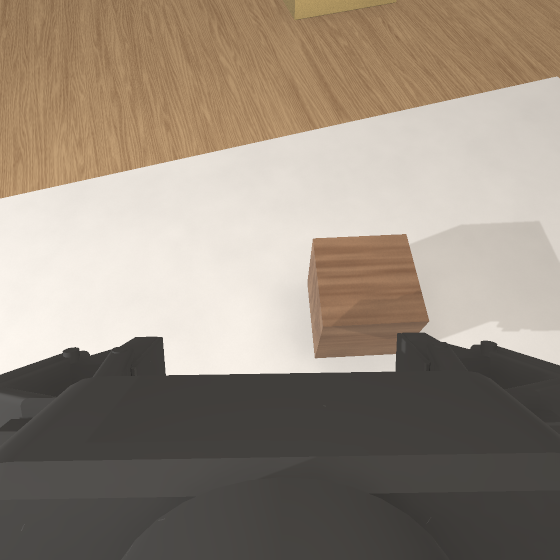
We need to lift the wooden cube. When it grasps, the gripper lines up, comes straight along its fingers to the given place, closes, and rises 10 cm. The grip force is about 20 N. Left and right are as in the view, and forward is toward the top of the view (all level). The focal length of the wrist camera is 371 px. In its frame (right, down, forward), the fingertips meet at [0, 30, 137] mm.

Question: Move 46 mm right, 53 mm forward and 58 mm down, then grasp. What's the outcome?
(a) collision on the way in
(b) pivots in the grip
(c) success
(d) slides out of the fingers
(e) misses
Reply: c
